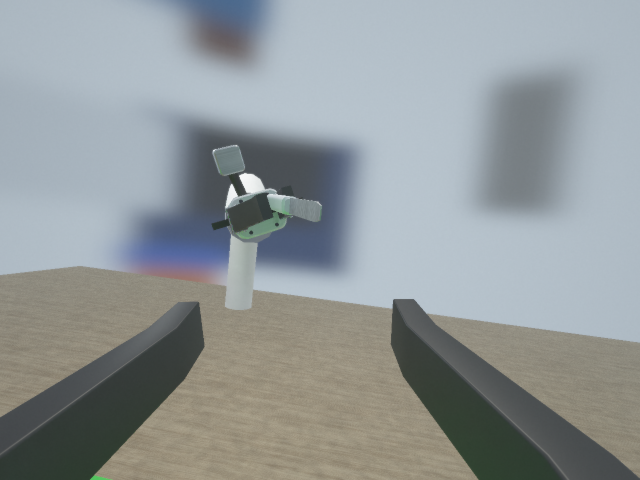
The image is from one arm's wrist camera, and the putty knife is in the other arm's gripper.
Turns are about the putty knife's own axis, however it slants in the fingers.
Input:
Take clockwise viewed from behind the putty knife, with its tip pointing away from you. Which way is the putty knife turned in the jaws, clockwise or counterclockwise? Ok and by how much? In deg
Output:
counterclockwise, 19°

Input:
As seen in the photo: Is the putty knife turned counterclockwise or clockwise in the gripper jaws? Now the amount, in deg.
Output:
clockwise, 19°

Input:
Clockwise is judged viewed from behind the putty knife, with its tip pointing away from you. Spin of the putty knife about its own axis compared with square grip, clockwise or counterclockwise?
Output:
counterclockwise
